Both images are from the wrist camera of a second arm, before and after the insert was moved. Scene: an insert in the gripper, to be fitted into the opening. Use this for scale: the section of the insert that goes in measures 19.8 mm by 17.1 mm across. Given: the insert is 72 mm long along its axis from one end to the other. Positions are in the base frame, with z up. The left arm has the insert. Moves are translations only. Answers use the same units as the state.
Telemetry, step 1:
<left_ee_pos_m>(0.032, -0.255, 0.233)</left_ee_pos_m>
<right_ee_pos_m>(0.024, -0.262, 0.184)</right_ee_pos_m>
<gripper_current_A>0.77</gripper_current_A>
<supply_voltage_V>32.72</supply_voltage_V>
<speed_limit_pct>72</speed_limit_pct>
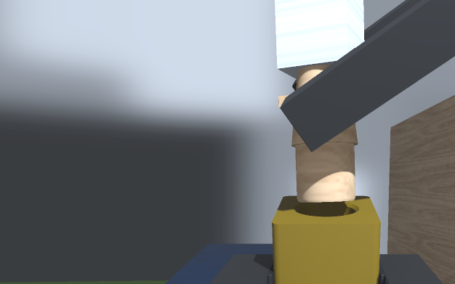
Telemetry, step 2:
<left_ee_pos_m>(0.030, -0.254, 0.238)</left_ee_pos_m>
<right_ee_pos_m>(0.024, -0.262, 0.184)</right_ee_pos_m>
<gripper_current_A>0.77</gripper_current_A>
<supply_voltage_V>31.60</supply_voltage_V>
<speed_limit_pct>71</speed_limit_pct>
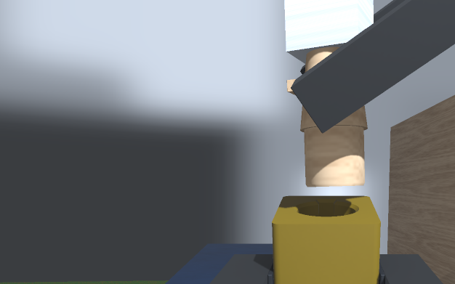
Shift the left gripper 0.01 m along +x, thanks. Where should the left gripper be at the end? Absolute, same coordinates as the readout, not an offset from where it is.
(0.040, -0.254, 0.238)
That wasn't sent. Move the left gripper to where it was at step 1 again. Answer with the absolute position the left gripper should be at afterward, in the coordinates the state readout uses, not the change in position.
(0.032, -0.255, 0.233)
